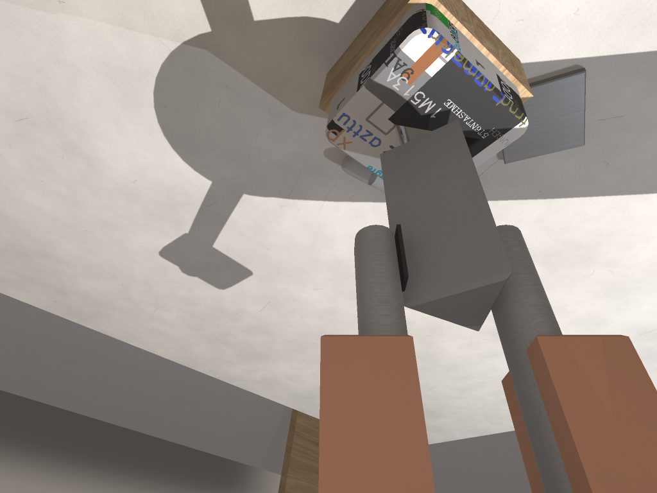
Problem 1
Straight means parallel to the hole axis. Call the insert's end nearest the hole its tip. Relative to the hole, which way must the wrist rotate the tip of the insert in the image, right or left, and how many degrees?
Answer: Right, 6.7 degrees
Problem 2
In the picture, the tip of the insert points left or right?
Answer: left
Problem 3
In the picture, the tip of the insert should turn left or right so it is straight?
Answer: right
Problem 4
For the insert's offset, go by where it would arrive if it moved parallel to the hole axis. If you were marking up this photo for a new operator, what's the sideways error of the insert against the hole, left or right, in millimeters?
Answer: Left, 2 mm
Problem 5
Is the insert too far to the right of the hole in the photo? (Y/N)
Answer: N
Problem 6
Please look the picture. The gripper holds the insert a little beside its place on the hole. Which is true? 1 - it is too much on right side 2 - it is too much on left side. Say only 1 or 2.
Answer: 2
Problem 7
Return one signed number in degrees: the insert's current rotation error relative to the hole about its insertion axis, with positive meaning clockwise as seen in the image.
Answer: -36.8
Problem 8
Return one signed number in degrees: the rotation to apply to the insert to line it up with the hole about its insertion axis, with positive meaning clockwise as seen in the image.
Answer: 36.8
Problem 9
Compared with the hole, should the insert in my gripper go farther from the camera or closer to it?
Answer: It should go farther from the camera.
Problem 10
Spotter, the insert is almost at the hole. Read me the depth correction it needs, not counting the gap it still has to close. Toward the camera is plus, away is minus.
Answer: -6 mm
